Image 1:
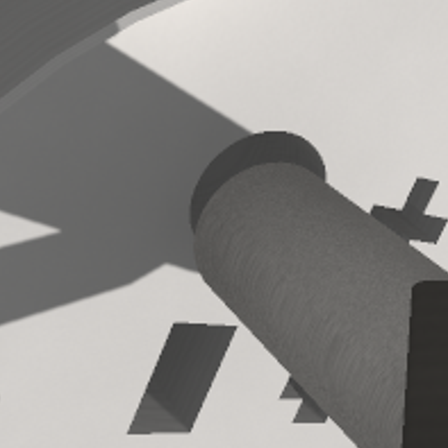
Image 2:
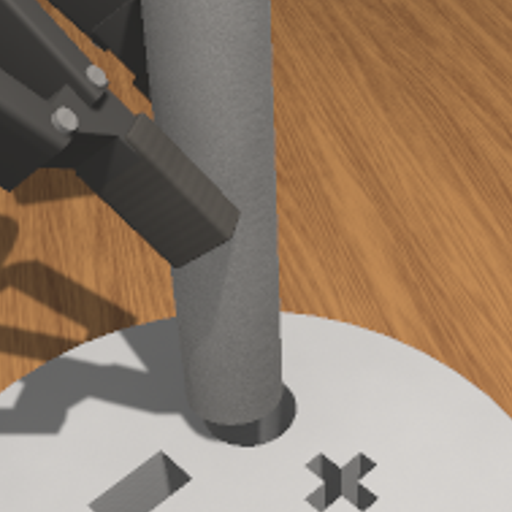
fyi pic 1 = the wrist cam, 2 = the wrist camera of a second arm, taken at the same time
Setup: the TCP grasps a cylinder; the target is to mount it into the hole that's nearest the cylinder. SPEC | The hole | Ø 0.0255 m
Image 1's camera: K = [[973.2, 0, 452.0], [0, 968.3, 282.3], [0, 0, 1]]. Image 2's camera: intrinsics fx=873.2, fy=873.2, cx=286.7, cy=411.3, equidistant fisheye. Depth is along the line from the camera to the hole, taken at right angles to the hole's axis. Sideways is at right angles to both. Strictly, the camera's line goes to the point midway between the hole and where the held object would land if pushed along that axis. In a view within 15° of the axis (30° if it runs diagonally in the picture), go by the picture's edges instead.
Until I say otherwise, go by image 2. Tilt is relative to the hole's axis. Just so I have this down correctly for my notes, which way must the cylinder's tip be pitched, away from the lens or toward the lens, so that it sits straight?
Away

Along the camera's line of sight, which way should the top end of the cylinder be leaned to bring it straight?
Toward the camera

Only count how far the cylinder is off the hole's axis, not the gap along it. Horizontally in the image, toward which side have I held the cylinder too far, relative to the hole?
The left.

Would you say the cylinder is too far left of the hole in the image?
Yes

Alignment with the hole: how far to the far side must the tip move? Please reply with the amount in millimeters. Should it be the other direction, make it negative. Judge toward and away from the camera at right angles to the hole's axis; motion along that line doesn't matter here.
0

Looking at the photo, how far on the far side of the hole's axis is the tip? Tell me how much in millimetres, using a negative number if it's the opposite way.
0

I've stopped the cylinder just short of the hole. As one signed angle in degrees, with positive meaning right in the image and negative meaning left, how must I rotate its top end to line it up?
-2°

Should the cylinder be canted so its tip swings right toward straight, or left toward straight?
Right
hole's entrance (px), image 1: (260, 199)
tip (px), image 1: (267, 235)
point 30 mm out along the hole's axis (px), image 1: (353, 294)
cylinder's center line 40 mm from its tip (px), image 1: (398, 351)
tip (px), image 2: (234, 391)
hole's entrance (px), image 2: (249, 409)
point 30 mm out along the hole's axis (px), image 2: (239, 330)
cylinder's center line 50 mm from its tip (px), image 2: (221, 226)
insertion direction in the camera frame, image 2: [0.04, 0.63, 0.77]
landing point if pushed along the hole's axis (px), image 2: (237, 410)
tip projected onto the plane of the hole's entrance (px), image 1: (245, 211)

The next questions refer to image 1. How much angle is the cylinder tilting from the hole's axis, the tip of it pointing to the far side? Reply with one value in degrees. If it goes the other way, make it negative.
7

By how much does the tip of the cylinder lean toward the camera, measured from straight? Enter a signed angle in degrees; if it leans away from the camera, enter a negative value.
-7°
